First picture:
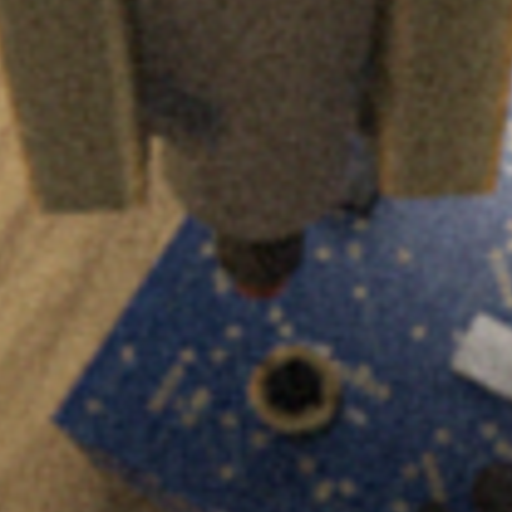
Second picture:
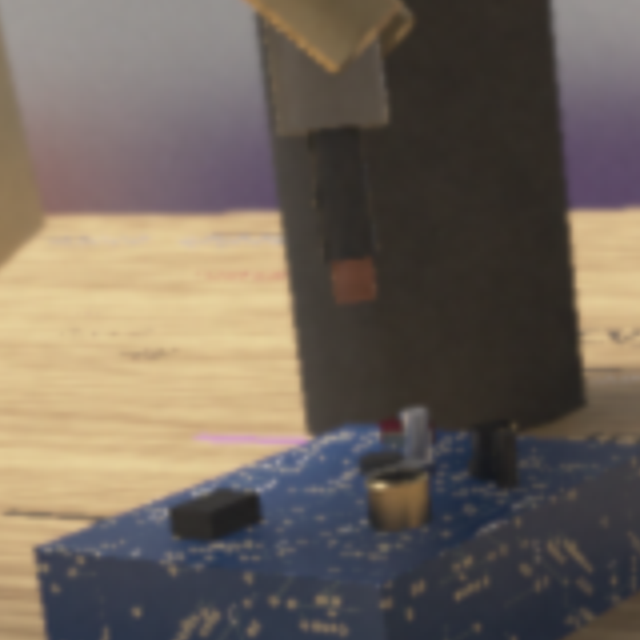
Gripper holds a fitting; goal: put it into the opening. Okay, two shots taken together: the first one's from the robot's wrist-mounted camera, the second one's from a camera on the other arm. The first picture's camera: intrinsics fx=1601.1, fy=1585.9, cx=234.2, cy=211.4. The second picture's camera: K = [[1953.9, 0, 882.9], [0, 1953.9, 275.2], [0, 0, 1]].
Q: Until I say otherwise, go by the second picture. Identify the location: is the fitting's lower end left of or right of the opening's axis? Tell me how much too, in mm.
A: 2.5 mm left
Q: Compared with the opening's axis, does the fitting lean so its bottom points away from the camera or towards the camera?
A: towards
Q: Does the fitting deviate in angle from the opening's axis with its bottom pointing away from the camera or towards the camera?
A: towards
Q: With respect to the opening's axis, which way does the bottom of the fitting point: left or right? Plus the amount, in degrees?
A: 1° right
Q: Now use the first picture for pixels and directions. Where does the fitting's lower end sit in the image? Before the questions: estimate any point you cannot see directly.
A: [260, 273]
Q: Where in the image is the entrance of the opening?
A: [294, 386]
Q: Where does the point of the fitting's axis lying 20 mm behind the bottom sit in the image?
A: [258, 165]
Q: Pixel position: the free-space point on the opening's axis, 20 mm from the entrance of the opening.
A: [267, 318]
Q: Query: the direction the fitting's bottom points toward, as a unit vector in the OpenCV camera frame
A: [0.02, 0.42, 0.91]
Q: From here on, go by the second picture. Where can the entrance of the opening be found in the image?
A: [396, 476]
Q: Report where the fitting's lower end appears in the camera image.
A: [356, 300]
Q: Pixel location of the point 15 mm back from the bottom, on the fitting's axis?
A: [341, 187]
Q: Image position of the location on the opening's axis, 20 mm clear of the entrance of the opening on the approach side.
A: [379, 330]
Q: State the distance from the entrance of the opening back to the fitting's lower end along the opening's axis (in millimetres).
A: 24.2
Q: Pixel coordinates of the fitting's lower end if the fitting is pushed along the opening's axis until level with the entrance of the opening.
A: [376, 478]
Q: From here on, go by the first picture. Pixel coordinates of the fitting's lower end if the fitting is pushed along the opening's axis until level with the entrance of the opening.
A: [294, 361]
